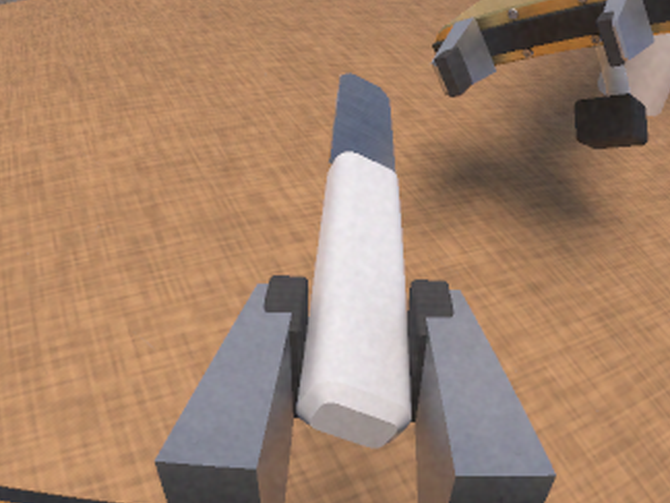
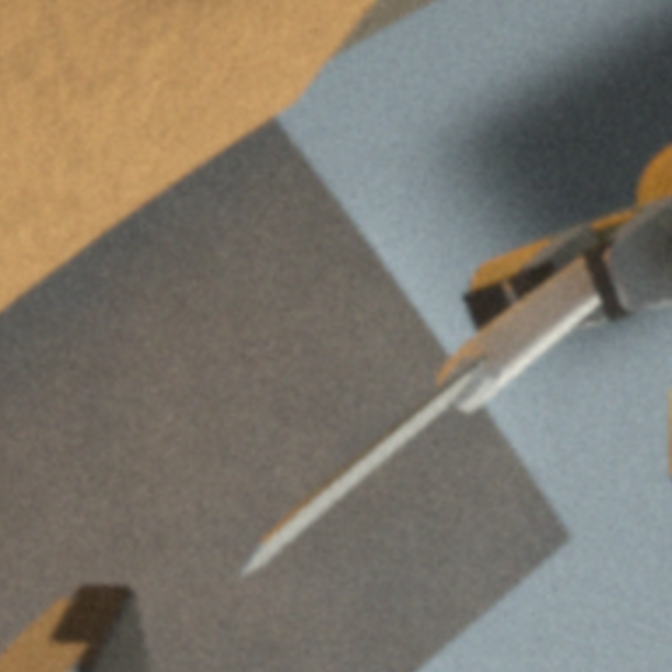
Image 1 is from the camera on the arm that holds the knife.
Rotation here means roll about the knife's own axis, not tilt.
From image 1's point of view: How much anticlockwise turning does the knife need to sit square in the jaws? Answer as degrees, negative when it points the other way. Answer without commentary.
25.9

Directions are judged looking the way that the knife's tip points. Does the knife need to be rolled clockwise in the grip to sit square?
No
